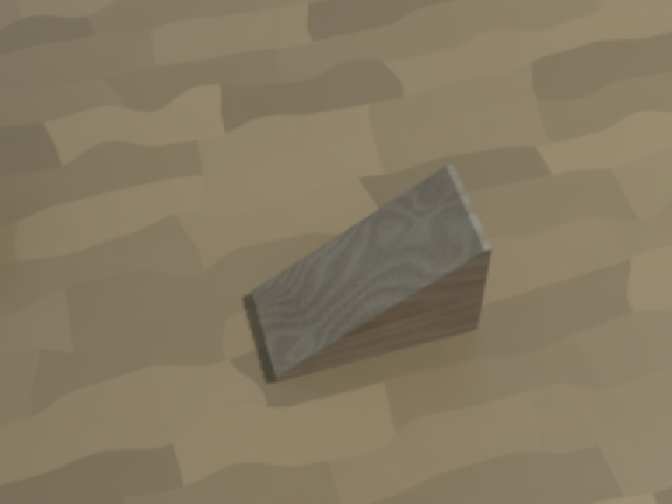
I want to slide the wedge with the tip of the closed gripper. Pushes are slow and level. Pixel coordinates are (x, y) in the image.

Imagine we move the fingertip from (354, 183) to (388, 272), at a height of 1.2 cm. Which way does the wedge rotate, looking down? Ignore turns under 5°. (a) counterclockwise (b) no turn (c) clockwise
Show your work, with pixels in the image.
In the image, it goes mostly down.
The center of mass is at (392, 279).
The push's line passes through the center of mass.
Pushing down, through the center of mass, slides it with almost no turn.
Answer: b
